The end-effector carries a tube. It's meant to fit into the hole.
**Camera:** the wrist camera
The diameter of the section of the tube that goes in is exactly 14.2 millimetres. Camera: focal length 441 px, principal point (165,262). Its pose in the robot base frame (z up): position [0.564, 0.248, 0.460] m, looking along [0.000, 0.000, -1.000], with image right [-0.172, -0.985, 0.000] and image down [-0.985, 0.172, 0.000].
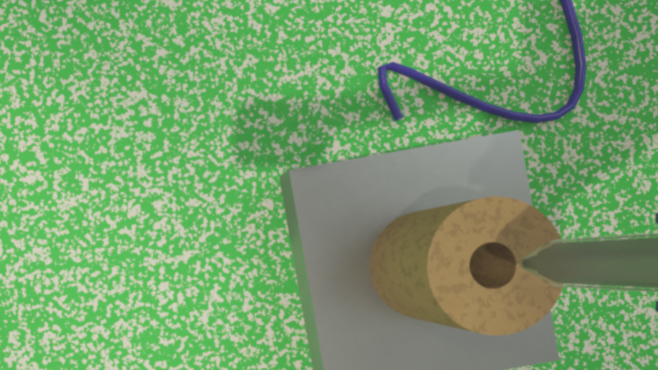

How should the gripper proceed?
It's lined up and straight, so slide it straight in.

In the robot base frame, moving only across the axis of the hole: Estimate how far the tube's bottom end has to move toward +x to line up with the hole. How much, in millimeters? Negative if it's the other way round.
-0.9

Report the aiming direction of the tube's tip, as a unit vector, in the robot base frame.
[0.00, 0.00, -1.00]

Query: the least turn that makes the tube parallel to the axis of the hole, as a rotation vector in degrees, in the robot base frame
[0, 0, 0]

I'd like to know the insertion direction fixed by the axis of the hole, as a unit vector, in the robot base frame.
[0.00, 0.00, -1.00]

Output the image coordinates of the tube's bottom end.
(524,263)

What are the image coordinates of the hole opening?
(492,265)

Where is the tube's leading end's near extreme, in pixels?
(519,263)

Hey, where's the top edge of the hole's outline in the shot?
(492,242)

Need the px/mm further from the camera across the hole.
2.8

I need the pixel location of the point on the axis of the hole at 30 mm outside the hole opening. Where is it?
(569,266)

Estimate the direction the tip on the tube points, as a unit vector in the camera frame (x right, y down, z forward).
[0.00, 0.00, 1.00]

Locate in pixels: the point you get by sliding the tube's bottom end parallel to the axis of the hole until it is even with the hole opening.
(492,263)

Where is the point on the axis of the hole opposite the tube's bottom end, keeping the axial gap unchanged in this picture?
(524,265)
